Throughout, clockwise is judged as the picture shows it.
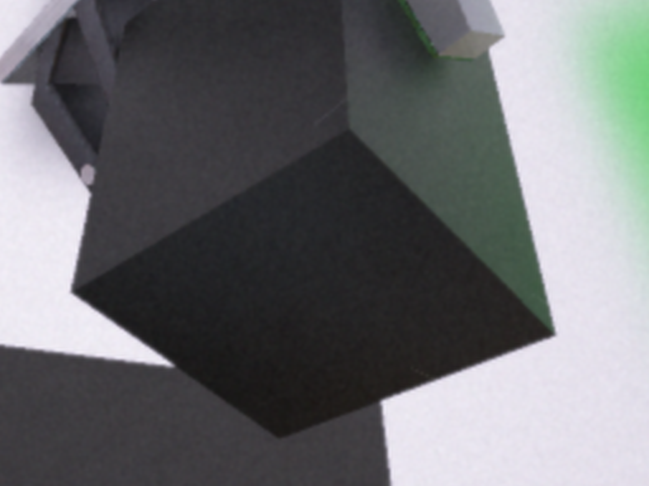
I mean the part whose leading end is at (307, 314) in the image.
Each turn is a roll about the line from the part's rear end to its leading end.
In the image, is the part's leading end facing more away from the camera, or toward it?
Toward

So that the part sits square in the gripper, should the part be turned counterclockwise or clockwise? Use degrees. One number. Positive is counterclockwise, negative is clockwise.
6
